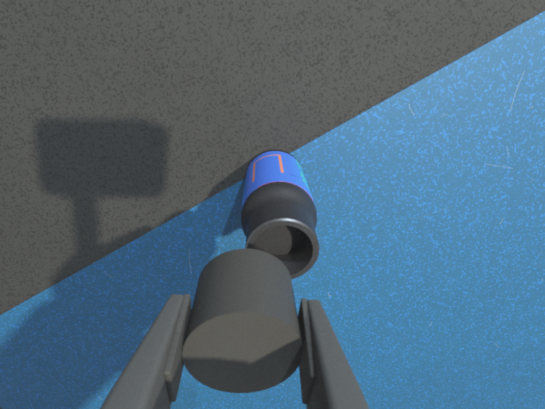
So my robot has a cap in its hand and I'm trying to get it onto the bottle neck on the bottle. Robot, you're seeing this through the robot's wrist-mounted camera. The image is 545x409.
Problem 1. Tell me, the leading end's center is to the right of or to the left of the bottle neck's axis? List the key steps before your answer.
Leading end at [245, 286], bottle neck at [282, 251]
Gap along the axis ≈ 10.4 mm
Pushed straight on, it lands at [246, 268]
Its miss has a component of 36.2 px to the left
Scale that way ≈ 2.55 px/mm
Offset = 36.2 / 2.55 = 14.2 mm
So: left

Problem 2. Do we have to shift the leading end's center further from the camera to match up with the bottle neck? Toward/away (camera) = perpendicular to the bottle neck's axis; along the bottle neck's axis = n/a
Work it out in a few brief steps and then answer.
Leading end at [245, 286], bottle neck at [282, 251]
Gap along the axis ≈ 10.4 mm
Pushed straight on, it lands at [246, 268]
Its miss has a component of 15.9 px further from the camera
Scale that way ≈ 2.09 px/mm
Offset = 15.9 / 2.09 = 7.6 mm
So: no

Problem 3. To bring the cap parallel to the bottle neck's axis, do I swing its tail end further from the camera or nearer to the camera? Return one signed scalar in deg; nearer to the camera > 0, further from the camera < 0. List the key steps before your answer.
Leading end at [245, 286]
20 mm back along its center line: [244, 331]
If it were straight, that would be at [242, 330]
The difference has a component of 1.1 px further from the camera
At about 2.36 px/mm, that's 1.1 / 2.36 = 0.5 mm
Its tail end leans asin(0.5 / 20) = 1° that way, so its leading end points nearer to the camera
So: 1

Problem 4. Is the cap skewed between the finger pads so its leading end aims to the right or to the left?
left

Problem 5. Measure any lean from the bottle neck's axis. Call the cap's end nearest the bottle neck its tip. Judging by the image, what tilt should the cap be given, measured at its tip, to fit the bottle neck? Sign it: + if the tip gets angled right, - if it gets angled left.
2°
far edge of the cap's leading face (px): [247, 319]
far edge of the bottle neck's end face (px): [282, 280]
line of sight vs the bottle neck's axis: 35°
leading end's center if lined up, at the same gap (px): [284, 268]
